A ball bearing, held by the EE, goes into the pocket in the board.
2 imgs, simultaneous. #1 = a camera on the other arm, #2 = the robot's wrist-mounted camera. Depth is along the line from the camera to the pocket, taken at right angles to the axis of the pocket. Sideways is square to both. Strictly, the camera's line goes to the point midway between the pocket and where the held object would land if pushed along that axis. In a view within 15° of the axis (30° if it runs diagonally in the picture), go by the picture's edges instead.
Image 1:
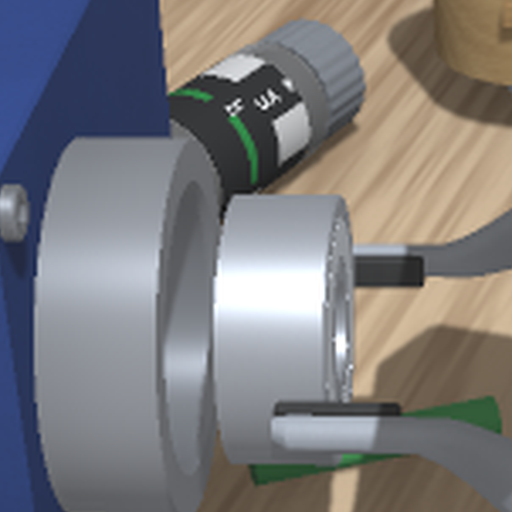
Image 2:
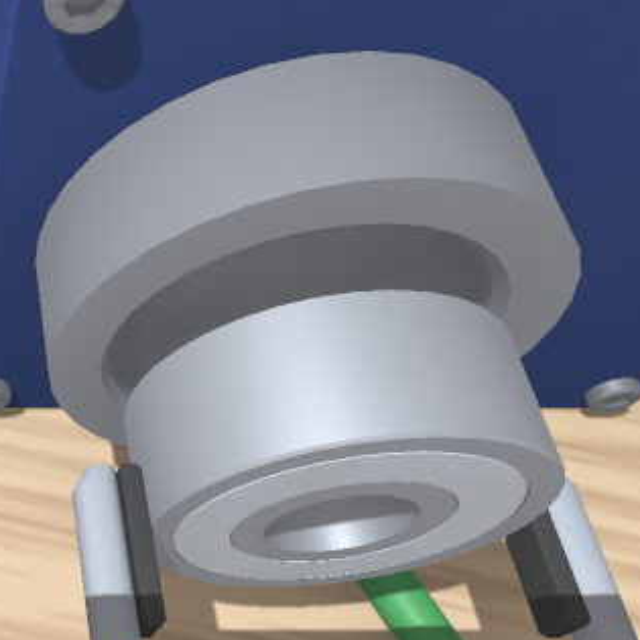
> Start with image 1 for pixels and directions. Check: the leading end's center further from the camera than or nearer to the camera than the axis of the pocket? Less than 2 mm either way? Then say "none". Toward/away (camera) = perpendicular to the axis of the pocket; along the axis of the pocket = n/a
none
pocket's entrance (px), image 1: (192, 328)
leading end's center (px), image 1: (236, 328)
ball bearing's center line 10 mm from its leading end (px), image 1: (313, 329)
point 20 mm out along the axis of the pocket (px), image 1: (345, 330)
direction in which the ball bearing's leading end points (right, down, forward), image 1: [-1.00, -0.01, 0.03]
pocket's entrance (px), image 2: (291, 348)
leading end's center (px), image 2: (305, 397)
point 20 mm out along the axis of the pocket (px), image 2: (341, 531)
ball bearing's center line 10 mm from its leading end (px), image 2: (329, 489)
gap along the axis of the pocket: 5.7 mm
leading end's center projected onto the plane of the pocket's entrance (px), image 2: (291, 348)
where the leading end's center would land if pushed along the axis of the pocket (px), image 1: (192, 328)
